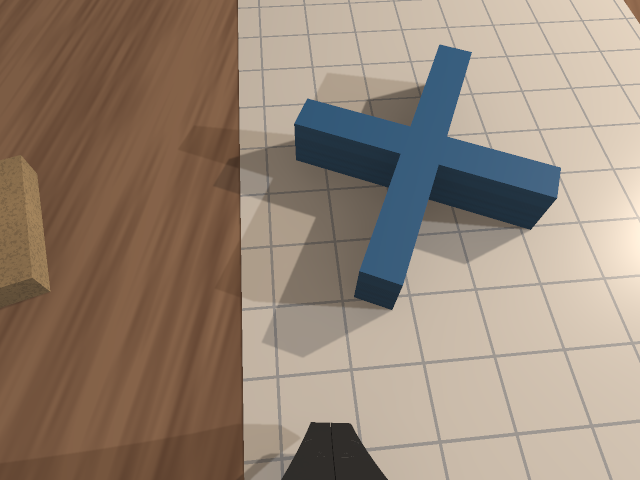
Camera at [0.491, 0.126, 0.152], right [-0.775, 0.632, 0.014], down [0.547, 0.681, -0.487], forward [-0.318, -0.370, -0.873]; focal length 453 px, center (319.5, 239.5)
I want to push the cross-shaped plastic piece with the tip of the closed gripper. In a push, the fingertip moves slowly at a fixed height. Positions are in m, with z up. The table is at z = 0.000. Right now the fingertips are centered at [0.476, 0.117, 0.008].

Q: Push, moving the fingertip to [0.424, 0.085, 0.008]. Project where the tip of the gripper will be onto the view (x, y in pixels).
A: [385, 256]

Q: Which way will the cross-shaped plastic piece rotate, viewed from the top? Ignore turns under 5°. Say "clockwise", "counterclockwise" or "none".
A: none

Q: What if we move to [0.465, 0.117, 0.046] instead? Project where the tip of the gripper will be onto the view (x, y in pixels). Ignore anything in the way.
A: [373, 374]
